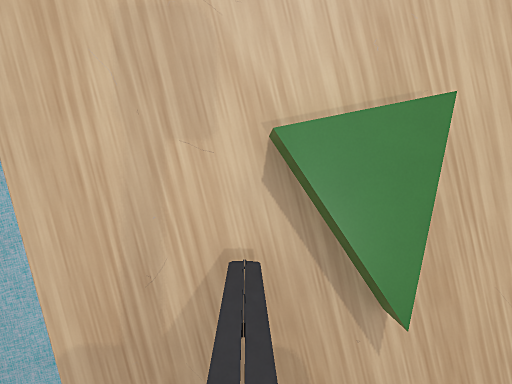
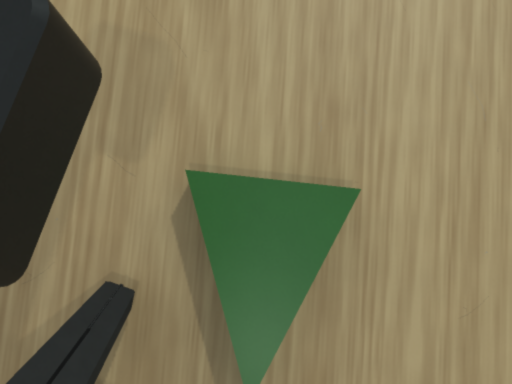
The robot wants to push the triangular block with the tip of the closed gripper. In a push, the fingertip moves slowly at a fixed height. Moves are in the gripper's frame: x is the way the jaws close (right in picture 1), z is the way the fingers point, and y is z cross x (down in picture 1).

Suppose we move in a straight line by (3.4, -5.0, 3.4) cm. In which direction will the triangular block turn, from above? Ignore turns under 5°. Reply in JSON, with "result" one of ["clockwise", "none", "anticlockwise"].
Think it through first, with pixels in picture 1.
The push goes from (244, 267) to (325, 130).
In picture 1, it goes mostly up.
The center of mass is at (368, 184).
The push's line passes left of the center of mass.
Pushing up, left of the center of mass, turns it clockwise.
Answer: {"result": "clockwise"}

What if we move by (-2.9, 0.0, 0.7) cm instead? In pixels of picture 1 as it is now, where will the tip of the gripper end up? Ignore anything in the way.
(181, 254)

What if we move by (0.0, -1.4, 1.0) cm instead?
(245, 227)
